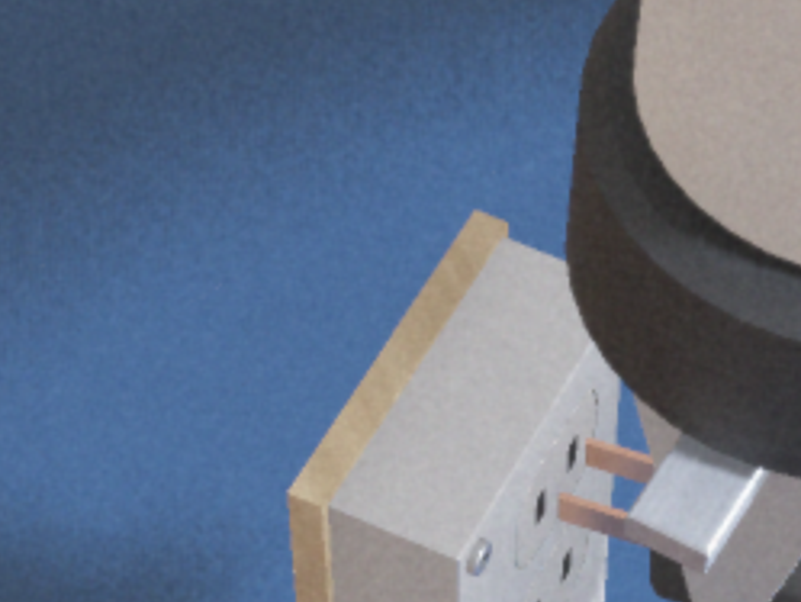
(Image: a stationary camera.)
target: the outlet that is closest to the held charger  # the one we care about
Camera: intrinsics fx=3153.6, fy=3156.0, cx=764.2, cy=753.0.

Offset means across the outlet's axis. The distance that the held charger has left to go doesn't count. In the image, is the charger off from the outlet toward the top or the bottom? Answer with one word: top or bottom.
top
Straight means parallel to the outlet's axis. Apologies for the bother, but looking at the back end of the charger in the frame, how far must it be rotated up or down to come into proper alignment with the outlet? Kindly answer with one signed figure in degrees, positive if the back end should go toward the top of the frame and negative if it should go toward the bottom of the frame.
-5°
